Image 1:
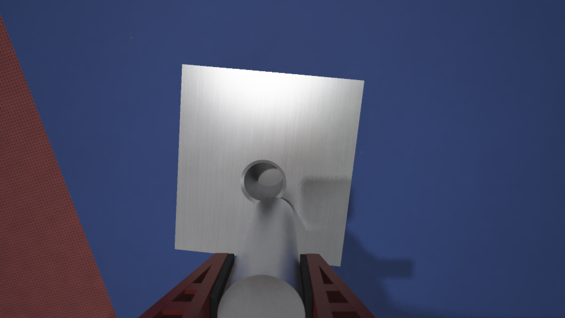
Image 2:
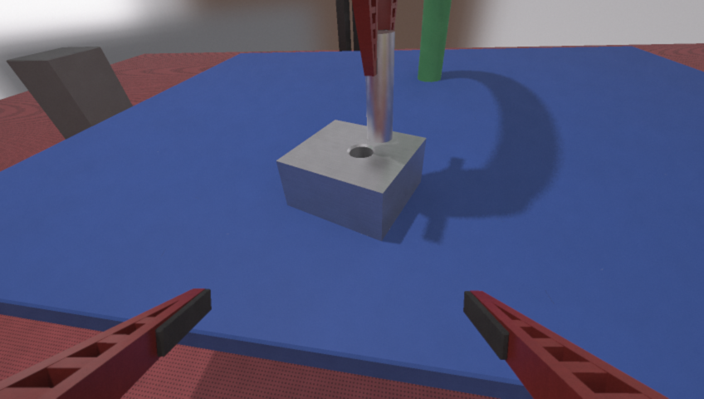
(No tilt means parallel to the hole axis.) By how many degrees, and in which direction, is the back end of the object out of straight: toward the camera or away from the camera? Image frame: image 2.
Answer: 2°, away from the camera

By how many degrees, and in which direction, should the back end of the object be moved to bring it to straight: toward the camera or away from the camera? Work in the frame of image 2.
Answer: 2°, toward the camera

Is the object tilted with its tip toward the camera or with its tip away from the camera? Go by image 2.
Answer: It's tilted 2° with its tip toward the camera.

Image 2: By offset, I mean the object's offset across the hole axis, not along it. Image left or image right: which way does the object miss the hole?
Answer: Image right

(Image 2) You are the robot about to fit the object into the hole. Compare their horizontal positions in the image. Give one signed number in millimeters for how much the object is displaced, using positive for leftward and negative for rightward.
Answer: -17.9 mm
